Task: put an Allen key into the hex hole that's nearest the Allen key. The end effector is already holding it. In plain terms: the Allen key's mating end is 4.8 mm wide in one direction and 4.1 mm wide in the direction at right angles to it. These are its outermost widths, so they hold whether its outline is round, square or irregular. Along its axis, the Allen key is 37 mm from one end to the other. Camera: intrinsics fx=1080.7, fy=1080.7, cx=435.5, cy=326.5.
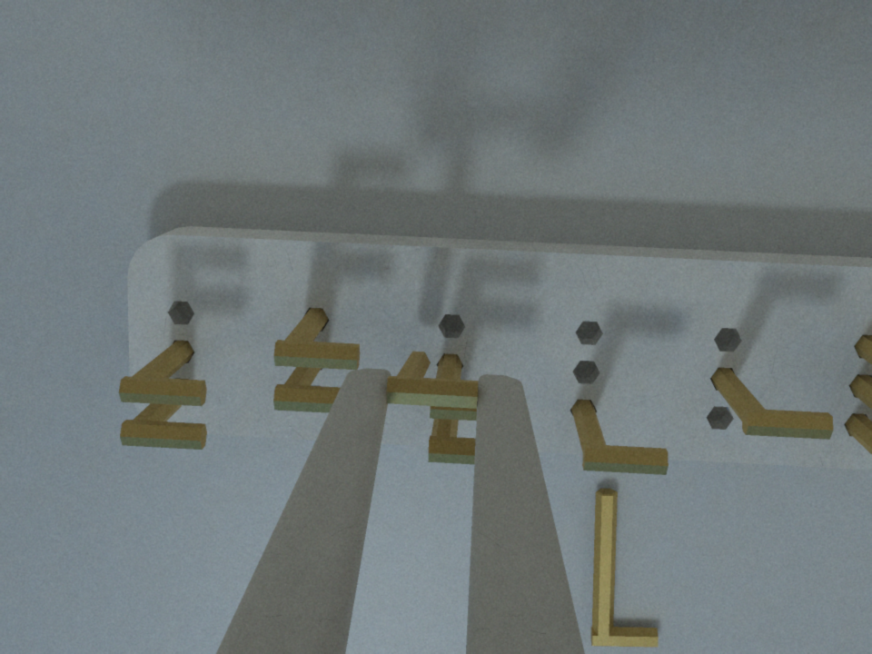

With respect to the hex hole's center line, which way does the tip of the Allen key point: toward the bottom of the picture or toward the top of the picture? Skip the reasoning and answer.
Down
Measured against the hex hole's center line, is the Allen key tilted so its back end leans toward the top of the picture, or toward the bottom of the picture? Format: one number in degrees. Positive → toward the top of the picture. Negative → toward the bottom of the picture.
6
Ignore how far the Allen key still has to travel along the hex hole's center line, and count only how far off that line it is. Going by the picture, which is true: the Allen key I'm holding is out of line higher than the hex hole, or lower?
lower
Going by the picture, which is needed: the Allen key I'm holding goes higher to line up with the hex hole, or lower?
higher
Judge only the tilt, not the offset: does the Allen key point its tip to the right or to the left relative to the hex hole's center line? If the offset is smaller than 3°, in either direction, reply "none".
none
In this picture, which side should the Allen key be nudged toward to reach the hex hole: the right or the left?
It should be nudged toward the right.
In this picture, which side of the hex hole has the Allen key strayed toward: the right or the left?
It has strayed toward the left.
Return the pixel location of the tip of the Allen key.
(418, 361)
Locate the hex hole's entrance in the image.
(451, 326)
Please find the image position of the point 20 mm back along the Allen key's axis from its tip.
(409, 377)
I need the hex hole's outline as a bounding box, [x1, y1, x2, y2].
[438, 314, 464, 338]
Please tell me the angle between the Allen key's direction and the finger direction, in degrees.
24
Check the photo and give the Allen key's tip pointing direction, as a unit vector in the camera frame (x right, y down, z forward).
[0.06, -0.10, 0.99]
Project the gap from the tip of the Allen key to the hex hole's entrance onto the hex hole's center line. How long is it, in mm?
Can't tell exactly from nearly end-on: probably 0 to 20 mm. A side view would settle it.
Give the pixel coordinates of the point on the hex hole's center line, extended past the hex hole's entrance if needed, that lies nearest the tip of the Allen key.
(449, 337)
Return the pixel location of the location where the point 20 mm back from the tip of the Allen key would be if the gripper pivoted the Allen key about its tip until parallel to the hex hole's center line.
(410, 389)
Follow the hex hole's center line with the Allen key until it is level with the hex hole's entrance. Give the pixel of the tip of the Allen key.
(421, 349)
